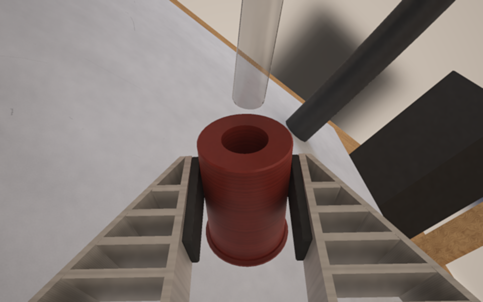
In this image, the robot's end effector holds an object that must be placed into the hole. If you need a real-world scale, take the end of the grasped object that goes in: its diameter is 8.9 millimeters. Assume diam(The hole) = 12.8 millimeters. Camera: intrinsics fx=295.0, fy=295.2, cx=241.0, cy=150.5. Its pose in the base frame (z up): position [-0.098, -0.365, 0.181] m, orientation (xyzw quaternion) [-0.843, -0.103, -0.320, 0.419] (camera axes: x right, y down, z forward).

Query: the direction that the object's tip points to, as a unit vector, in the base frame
[0.54, 0.06, -0.84]
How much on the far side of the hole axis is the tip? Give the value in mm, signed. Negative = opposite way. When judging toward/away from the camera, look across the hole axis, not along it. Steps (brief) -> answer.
Tip at (247, 101), hole at (244, 138)
Gap along the axis ≈ 7.2 mm
Pushed straight in, it lands at (248, 123)
Its miss has a component of 15.3 px to the far side
Scale that way ≈ 2.09 px/mm
Offset = 15.3 / 2.09 = 7.3 mm
Final answer: 7.3
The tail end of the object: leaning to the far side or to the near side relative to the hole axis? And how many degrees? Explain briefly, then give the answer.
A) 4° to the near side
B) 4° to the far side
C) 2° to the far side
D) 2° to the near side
If it were straight, the object would be seen about 60° from end-on
It's seen about 58° from end-on
Its tail end leans 60 - 58 = 2° to the near side, so its tip points to the far side
Final answer: D
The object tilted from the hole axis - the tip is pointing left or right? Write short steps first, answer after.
Tip at (247, 101)
20 mm back along its center line: (258, 25)
If it were straight, that would be at (246, 23)
The difference has a component of 11.8 px right
At about 4.4 px/mm, that's 11.8 / 4.4 = 2.7 mm
Its tail end leans asin(2.7 / 20) = 8° that way, so its tip points left
Final answer: Left
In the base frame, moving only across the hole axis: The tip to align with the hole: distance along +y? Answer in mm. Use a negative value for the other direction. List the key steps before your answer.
Move right ≈ -1.0 mm, along [0.76, -0.10, 0.64]
Move to the far side ≈ -7.3 mm, along [0.07, 1.00, 0.06]
y: -1.0 × -0.1 + -7.3 × 1.0 = -7.2 mm
Final answer: -7.2
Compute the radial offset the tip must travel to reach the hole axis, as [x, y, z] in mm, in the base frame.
[-1.3, -7.2, -1.1]
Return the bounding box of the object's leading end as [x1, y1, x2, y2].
[233, 93, 262, 109]
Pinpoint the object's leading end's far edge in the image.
(247, 93)
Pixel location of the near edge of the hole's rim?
(244, 153)
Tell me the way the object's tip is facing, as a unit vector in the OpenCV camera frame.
[-0.11, 0.74, 0.67]
